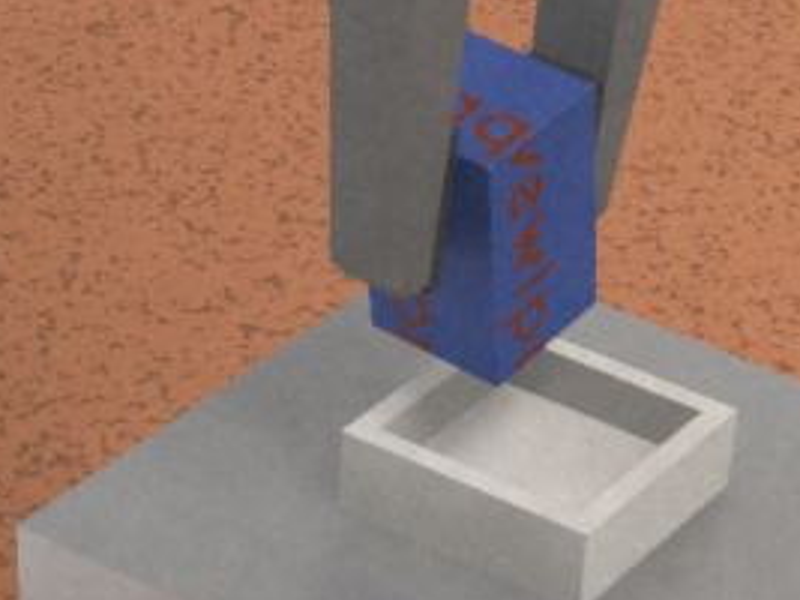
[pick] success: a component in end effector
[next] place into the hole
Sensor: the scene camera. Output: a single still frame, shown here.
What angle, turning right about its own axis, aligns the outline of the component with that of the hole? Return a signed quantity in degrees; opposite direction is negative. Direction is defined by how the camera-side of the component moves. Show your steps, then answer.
Across its tip, its midline runs from (422,284) to (547,345)
Matched to the hole, that would run from (418,287) to (551,342)
So it's rolled about 4° left
Answer: 4
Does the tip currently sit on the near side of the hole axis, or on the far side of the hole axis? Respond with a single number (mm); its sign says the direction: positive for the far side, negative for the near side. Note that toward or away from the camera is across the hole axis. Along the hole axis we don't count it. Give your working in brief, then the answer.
Tip at (484,314), hole at (542,420)
Gap along the axis ≈ 8.7 mm
Pushed straight in, it lands at (479,386)
Its miss has a component of 28.6 px to the far side
Scale that way ≈ 5.1 px/mm
Offset = 28.6 / 5.1 = 5.6 mm
Answer: 5.6
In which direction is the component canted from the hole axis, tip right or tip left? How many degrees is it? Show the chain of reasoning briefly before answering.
Tip at (484,314)
20 mm back along its center line: (477,158)
If it were straight, that would be at (497,140)
The difference has a component of 17.6 px left
At about 10.07 px/mm, that's 17.6 / 10.07 = 1.7 mm
Its upper end leans asin(1.7 / 20) = 5° that way, so its tip points right
Answer: Right, 5°
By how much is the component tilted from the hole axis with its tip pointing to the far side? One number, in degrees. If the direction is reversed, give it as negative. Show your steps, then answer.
Tip at (484,314)
20 mm back along its center line: (477,158)
If it were straight, that would be at (497,140)
The difference has a component of 16.0 px to the near side
At about 4.75 px/mm, that's 16.0 / 4.75 = 3.4 mm
Its upper end leans asin(3.4 / 20) = 10° that way, so its tip points to the far side
Answer: 10
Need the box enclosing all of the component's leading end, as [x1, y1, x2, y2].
[371, 243, 596, 389]
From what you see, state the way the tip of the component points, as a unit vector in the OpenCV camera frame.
[0.02, 0.67, 0.74]
